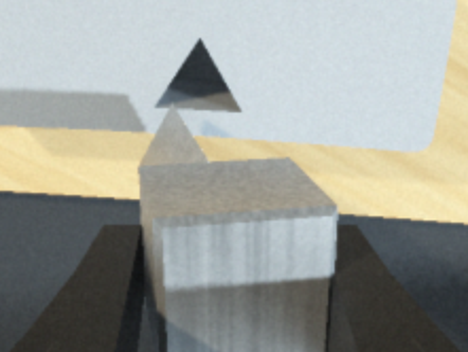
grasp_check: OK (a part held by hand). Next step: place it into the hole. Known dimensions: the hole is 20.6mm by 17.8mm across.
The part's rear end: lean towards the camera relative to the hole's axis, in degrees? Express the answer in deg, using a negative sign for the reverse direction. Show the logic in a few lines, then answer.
Leading end at [173, 144]
50 mm back along its center line: [210, 221]
If it were straight, that would be at [134, 282]
The difference has a component of 68.3 px nearer to the camera
At about 4.99 px/mm, that's 68.3 / 4.99 = 13.7 mm
Its rear end leans asin(13.7 / 50) = 16° that way, so its leading end points further from the camera
=> +16
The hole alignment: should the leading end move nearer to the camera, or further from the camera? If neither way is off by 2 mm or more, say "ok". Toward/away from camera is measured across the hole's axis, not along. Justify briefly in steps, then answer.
Leading end at [173, 144], hole at [198, 86]
Gap along the axis ≈ 9.2 mm
Pushed straight in, it lands at [178, 127]
Its miss has a component of 45.0 px further from the camera
Scale that way ≈ 3.92 px/mm
Offset = 45.0 / 3.92 = 11.5 mm
=> nearer
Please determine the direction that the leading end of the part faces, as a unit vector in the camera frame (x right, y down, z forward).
[-0.17, -0.36, 0.92]
